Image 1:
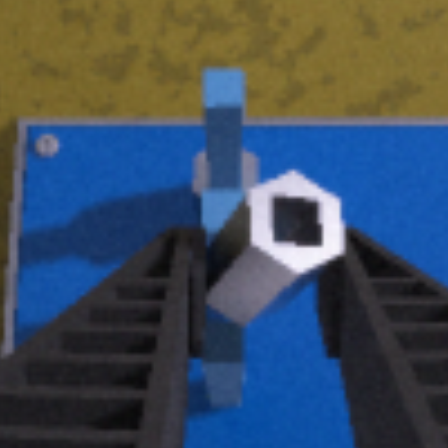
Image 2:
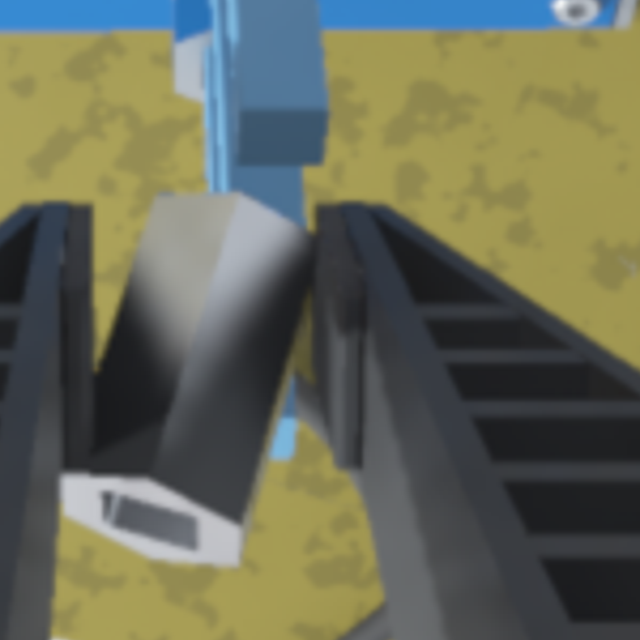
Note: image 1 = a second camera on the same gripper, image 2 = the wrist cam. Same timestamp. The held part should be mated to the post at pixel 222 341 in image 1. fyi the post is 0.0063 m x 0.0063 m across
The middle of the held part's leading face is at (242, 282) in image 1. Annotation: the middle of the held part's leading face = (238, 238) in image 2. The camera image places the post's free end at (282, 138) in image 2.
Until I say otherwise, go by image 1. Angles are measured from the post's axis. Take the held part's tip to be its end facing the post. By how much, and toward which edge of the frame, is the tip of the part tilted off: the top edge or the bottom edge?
8.3° toward the bottom edge
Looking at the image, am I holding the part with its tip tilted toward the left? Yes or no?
Yes
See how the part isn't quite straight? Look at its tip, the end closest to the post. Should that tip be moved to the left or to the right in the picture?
Right
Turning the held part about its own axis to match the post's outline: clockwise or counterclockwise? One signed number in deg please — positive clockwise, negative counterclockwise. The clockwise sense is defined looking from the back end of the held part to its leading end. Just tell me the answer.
0.0
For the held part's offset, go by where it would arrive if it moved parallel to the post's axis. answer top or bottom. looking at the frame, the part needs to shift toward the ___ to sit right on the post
bottom
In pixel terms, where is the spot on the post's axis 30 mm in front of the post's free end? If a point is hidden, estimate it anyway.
(220, 300)
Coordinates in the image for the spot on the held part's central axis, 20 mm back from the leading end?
(290, 227)
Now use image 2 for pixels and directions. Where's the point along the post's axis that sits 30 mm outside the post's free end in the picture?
(312, 527)
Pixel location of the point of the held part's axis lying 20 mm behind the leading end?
(159, 492)
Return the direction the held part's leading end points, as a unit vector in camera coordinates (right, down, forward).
[0.30, -0.77, 0.56]
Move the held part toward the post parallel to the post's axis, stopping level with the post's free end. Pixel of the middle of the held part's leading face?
(237, 211)
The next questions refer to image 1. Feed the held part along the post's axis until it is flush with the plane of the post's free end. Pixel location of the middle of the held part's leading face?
(242, 285)
